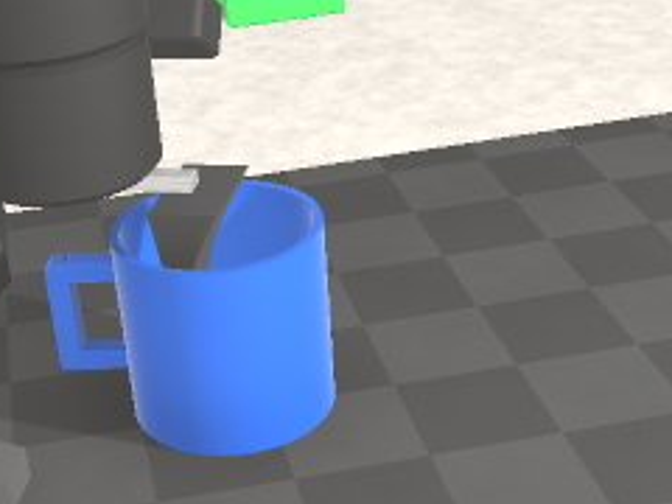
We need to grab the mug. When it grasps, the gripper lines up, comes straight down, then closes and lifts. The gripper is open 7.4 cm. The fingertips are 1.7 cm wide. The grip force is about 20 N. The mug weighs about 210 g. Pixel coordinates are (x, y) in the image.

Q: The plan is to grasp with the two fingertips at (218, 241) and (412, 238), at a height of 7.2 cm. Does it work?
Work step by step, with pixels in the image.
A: Way in: clear.
The fingers overlap it by 0.7 cm from their tips.
Width at the pads: 0.4 cm
Once gripped, the pads press on it head-on.
Weight: about 210 g
Center of mass: (212, 329), 4.5 cm horizontally from the middle of where it's gripped
The pads can hold that.
Answer: Yes
